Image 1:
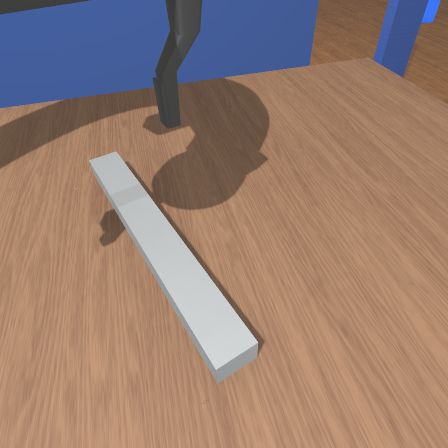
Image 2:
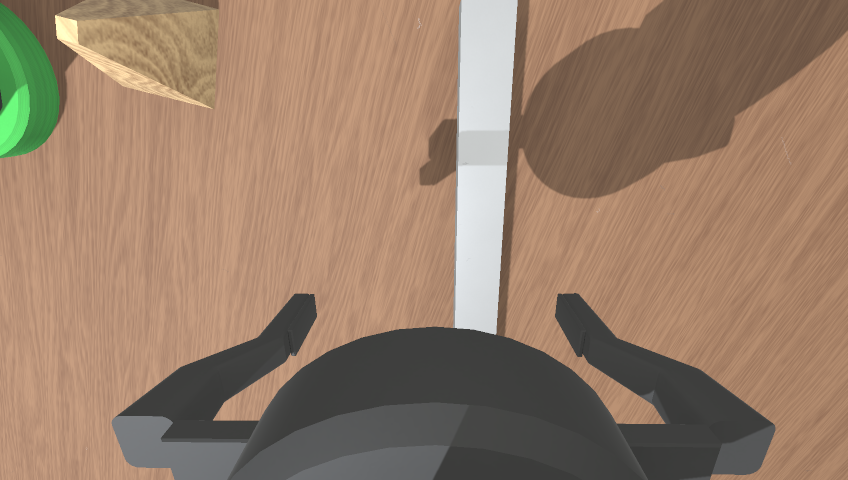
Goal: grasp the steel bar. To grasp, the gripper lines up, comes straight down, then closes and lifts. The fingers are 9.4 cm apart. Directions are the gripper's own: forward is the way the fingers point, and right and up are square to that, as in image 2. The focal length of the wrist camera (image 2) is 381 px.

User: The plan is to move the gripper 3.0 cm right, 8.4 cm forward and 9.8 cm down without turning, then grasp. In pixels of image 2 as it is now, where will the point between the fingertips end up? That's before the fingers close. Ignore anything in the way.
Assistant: (478, 368)

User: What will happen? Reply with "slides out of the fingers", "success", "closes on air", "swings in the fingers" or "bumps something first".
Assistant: swings in the fingers
